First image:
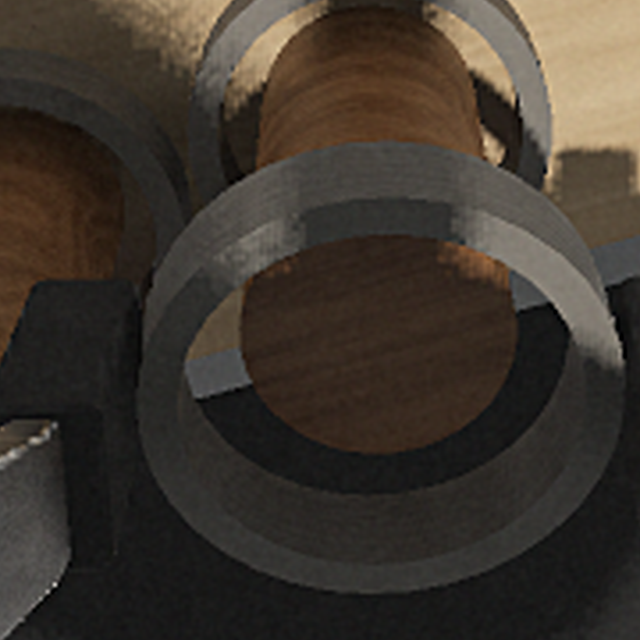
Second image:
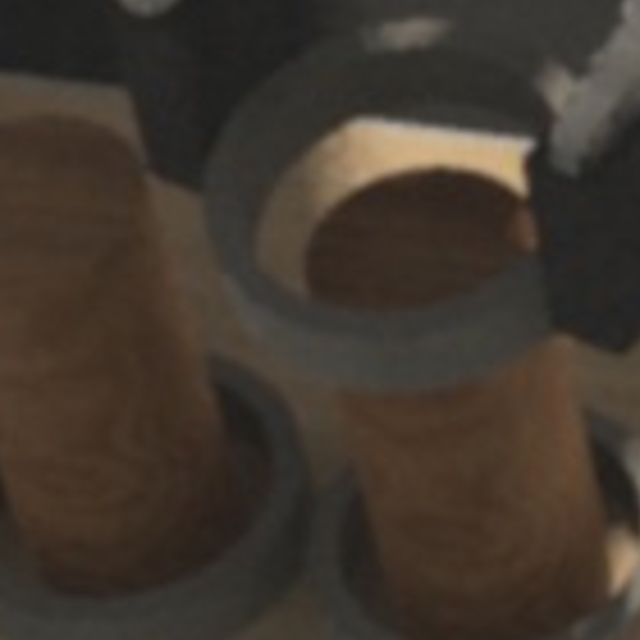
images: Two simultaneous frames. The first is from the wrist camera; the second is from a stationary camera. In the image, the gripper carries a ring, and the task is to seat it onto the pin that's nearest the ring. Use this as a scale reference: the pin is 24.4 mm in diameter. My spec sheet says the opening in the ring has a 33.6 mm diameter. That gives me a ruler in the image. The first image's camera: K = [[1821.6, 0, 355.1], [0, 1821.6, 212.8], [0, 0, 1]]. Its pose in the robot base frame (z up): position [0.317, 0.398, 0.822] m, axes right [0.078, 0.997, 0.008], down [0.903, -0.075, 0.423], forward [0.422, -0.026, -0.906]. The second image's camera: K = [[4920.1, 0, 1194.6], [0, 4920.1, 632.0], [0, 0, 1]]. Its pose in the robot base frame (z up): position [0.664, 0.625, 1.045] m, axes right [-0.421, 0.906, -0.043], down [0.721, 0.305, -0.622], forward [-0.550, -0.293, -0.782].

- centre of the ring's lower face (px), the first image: [376, 343]
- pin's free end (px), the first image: [378, 335]
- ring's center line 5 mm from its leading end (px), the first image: [379, 377]
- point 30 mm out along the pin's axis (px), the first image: [386, 535]
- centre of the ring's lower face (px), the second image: [420, 233]
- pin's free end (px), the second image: [423, 251]
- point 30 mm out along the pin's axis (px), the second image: [371, 40]
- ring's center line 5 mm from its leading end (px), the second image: [410, 203]
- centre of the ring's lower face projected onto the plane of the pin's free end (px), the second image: [423, 248]
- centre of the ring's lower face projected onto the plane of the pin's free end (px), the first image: [375, 331]
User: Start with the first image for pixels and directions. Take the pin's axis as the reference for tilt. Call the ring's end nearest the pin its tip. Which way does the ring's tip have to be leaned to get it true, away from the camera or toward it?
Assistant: Away
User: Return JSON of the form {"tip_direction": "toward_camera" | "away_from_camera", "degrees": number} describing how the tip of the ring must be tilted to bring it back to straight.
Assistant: {"tip_direction": "away_from_camera", "degrees": 6}
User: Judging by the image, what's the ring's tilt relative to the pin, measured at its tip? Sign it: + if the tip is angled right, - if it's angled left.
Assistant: -2°
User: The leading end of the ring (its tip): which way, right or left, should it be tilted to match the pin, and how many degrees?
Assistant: Right, 2°
